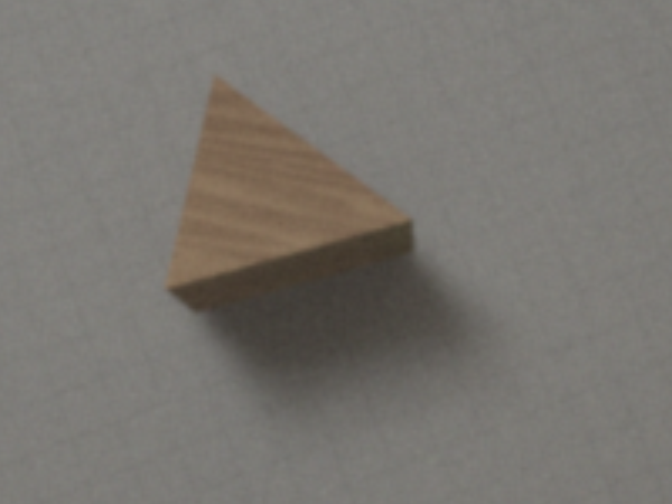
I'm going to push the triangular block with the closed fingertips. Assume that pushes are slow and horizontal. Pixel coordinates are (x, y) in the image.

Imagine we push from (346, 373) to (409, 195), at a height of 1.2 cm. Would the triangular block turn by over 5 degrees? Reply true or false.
true
